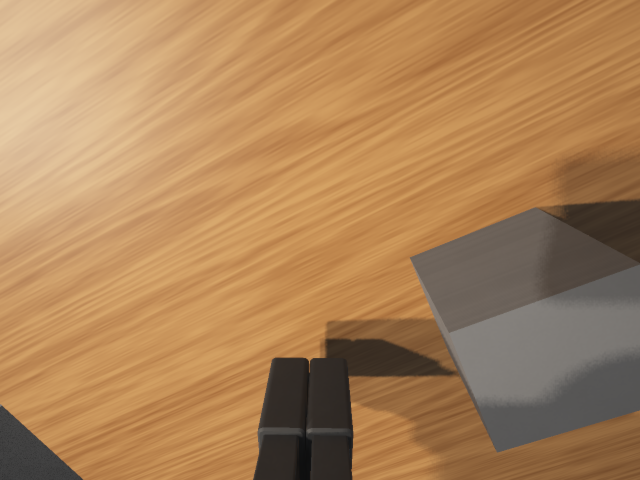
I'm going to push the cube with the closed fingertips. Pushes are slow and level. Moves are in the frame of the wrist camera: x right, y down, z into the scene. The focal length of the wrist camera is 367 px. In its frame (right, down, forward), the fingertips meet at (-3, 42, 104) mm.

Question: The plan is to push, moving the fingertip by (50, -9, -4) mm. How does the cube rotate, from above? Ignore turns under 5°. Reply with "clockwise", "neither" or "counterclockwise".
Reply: counterclockwise
